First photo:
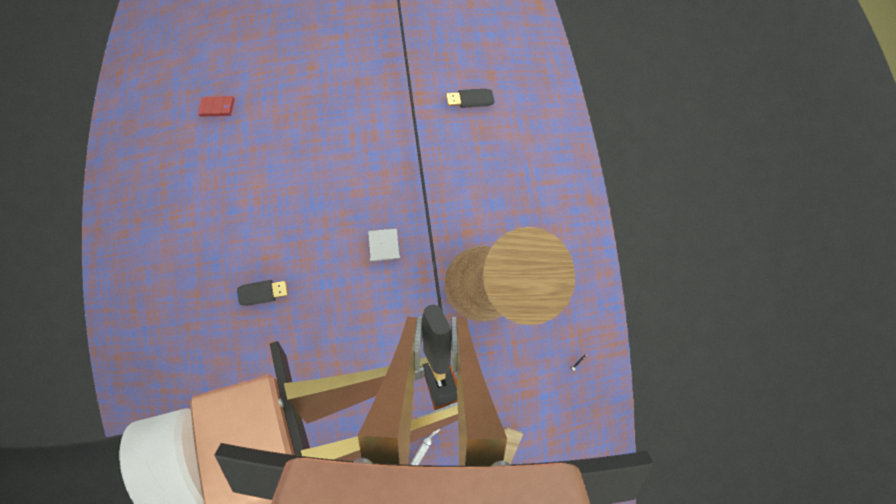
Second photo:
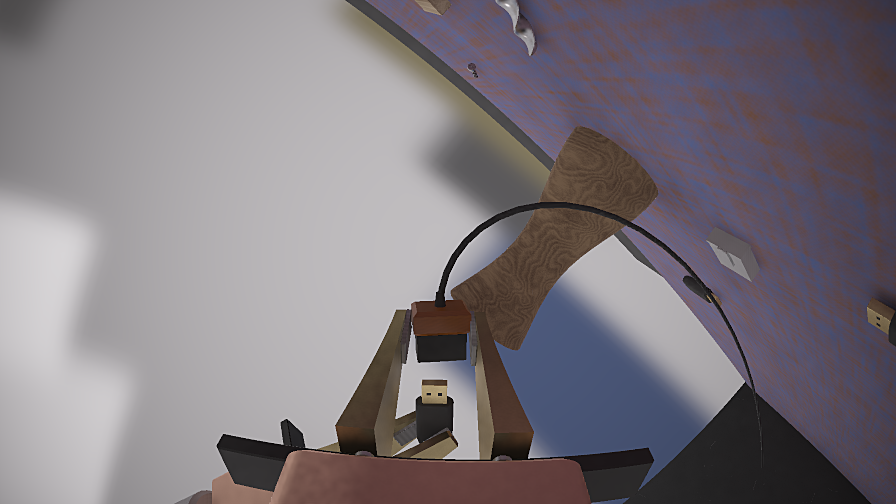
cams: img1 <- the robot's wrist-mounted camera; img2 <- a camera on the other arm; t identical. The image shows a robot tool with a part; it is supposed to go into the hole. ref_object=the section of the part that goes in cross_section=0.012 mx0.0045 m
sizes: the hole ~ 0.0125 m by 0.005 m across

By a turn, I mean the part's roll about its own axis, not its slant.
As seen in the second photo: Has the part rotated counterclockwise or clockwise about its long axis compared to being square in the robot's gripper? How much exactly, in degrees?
Clockwise, 24°

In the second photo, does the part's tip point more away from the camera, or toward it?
Toward

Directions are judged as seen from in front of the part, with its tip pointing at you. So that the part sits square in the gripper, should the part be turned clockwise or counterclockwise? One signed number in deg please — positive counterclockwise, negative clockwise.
24
